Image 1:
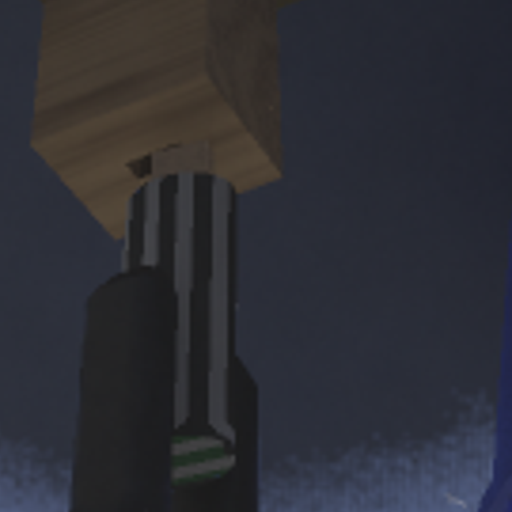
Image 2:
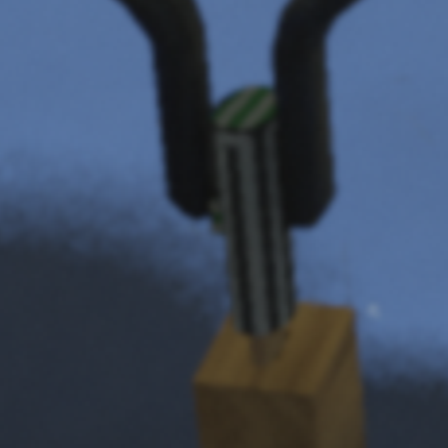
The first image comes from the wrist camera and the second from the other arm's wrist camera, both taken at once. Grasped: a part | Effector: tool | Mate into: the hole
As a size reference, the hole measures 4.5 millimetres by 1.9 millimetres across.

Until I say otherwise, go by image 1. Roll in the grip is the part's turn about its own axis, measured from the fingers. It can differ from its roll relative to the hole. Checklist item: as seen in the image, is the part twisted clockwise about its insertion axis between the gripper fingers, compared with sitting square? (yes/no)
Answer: Yes
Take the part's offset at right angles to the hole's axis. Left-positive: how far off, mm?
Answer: -1.8 mm
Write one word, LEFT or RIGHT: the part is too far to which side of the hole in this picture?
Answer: RIGHT
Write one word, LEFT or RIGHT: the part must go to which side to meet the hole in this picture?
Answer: LEFT
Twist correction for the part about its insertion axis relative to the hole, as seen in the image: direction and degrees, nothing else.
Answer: counterclockwise 8°
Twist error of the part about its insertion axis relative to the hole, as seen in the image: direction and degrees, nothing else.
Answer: clockwise 8°
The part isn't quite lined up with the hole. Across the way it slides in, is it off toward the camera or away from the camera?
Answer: toward
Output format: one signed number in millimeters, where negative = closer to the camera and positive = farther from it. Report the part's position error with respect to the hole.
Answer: -1.1
